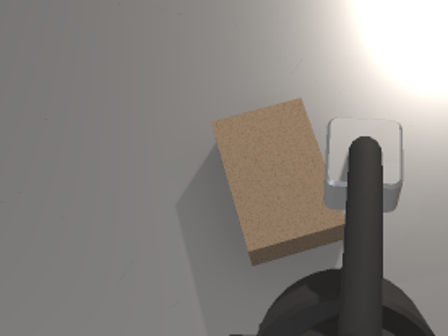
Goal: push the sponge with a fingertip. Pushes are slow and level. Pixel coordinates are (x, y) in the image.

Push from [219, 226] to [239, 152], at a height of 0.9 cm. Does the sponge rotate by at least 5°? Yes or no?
Yes
